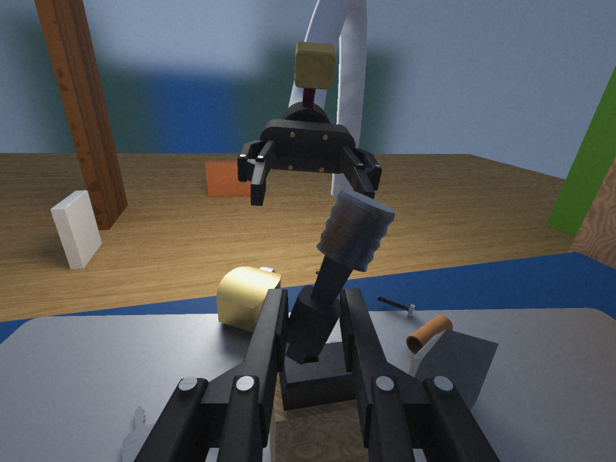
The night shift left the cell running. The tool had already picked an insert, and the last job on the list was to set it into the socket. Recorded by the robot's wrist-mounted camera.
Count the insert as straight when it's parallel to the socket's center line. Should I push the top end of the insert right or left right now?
Left
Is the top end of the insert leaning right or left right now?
Right
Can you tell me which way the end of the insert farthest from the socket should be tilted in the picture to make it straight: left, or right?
Left
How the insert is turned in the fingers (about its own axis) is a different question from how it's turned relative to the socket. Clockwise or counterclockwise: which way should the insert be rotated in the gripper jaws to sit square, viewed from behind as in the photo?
Counterclockwise
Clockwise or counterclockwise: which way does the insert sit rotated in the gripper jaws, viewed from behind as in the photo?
Clockwise
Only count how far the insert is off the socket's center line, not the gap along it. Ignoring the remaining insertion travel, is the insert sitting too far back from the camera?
No.
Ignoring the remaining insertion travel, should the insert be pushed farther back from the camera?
Yes.
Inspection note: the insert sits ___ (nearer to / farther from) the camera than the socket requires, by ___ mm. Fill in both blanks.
Nearer to, 11 mm
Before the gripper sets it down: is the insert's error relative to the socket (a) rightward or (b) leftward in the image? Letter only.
b
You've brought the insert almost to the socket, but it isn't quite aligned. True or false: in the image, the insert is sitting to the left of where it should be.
True
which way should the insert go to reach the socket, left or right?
right
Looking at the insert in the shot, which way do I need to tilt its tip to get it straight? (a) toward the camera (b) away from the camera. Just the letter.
a
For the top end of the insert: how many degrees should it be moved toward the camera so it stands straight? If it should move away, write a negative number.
-3°
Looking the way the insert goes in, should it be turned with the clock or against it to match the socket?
Against it
